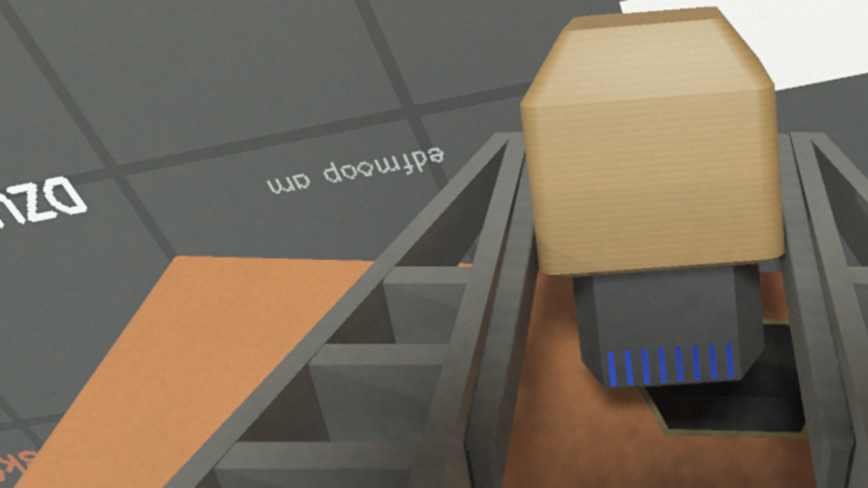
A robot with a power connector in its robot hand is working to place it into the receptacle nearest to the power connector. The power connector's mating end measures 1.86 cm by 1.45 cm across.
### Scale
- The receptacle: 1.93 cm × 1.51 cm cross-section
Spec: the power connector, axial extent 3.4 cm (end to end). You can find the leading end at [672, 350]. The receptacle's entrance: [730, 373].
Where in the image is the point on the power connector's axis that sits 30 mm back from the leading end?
[647, 63]
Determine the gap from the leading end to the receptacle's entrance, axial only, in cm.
0.6 cm
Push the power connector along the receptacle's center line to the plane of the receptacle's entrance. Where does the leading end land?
[670, 389]
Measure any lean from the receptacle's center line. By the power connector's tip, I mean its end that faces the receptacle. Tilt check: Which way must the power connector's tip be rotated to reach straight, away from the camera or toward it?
The tip must be rotated 19.0° away from the camera.
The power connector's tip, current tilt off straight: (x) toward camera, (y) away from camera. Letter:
x
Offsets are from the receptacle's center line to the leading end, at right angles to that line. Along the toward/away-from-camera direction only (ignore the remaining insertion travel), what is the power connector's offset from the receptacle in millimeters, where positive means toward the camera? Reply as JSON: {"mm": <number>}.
{"mm": 3}
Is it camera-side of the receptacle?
Yes.
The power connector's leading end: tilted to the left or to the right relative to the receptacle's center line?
right
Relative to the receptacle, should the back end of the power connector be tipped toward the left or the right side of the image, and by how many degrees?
Toward the right side, 8.1 degrees
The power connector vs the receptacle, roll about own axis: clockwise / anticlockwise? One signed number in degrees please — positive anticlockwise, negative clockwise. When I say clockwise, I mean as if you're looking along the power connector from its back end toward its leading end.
0.2
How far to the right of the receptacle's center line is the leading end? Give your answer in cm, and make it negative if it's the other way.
-0.6
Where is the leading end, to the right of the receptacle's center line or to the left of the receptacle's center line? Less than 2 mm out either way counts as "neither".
left
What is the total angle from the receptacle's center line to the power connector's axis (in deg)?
20.6 degrees
